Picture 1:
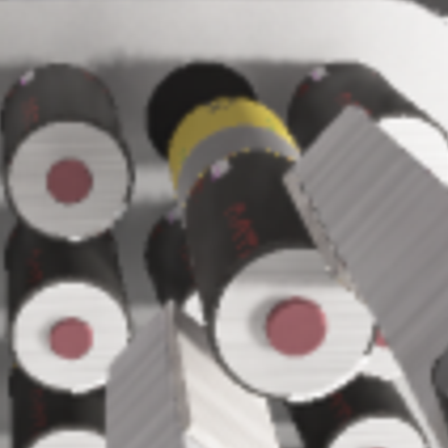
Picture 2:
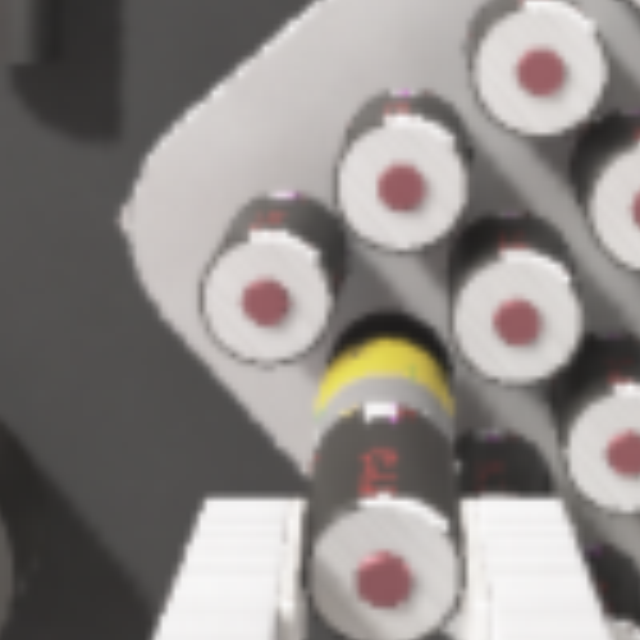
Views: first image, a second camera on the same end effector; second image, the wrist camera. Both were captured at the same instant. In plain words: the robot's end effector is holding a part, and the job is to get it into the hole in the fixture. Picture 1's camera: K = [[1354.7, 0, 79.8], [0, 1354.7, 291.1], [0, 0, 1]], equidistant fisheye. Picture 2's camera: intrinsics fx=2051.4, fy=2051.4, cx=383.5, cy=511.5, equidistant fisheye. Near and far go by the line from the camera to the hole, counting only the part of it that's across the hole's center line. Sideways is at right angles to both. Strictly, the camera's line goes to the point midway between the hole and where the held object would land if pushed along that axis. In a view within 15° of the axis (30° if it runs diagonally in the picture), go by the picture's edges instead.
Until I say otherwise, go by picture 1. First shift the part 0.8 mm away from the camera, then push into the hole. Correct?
No. That move goes the wrong way. Swing the part's back end 2.7 degrees right, pivoting on its tip. Move the part 0.8 mm towards the camera. Then slide it straight in.
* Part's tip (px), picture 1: (230, 158)
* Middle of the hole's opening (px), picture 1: (203, 118)
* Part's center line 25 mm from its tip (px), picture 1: (257, 226)
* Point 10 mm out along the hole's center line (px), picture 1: (215, 138)
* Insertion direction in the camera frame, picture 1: [-0.06, -0.36, 0.93]
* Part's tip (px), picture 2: (384, 402)
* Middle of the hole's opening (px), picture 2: (389, 372)
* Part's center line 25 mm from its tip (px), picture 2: (384, 479)
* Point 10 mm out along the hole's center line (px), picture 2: (387, 393)
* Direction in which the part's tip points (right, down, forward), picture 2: [0.00, -0.35, 0.94]
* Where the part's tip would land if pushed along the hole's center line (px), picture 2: (388, 365)
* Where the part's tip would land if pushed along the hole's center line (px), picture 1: (208, 121)
